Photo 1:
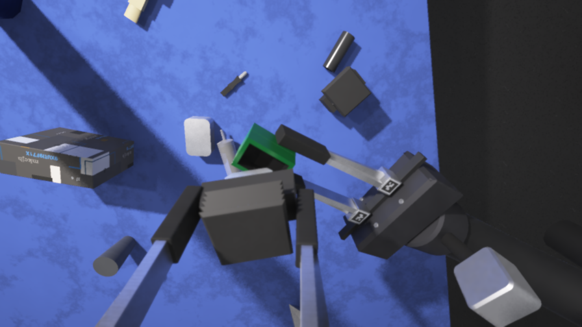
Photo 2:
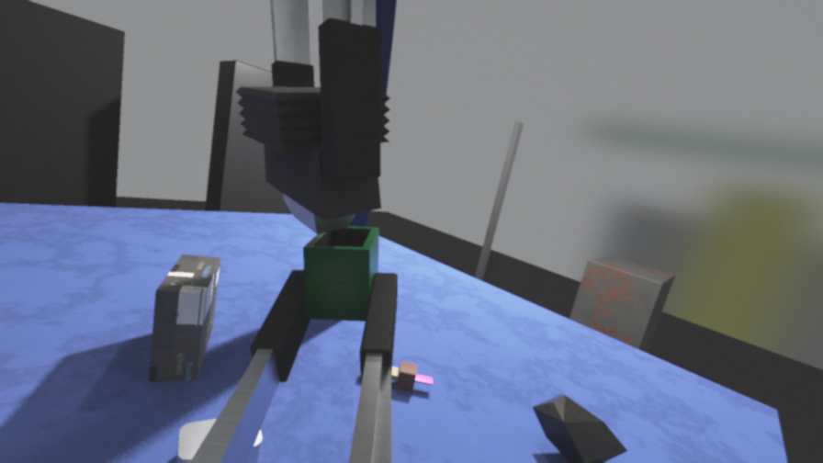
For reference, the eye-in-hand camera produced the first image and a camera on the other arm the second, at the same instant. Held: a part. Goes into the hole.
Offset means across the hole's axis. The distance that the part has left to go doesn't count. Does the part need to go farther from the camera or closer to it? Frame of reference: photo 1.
Closer to the camera, by 10.1 mm.
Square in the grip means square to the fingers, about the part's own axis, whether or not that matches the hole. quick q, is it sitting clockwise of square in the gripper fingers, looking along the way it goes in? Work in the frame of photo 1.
no
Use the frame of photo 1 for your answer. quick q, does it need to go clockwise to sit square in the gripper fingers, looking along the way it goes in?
yes
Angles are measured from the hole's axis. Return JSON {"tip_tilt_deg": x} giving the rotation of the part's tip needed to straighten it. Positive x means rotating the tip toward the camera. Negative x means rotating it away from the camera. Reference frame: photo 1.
{"tip_tilt_deg": -3}
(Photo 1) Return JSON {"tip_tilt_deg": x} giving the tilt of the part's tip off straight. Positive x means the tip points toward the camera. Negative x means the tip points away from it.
{"tip_tilt_deg": 3}
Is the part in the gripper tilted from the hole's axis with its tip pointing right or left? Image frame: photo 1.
left
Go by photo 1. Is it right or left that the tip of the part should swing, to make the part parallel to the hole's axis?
right
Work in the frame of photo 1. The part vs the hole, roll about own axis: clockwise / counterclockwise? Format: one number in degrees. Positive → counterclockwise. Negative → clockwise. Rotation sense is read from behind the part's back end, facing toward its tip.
39
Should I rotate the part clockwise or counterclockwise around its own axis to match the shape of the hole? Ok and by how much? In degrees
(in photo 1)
clockwise, 39°
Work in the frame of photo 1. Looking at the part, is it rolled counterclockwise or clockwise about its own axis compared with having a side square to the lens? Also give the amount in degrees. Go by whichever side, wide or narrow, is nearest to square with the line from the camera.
counterclockwise, 12°
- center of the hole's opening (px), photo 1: (263, 164)
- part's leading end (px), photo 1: (251, 178)
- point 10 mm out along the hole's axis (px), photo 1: (261, 171)
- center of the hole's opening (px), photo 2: (345, 236)
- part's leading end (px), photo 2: (320, 221)
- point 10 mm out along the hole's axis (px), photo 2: (345, 213)
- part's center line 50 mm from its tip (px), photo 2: (311, 96)
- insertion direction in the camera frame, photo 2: [-0.03, 0.97, 0.24]
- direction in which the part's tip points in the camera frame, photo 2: [-0.03, 0.92, 0.40]
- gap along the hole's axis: 0.0054 m
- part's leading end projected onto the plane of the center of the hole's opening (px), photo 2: (320, 234)
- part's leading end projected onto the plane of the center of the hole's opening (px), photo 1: (252, 174)
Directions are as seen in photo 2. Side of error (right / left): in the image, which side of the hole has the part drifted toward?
Left
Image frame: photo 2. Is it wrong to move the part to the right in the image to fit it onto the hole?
No
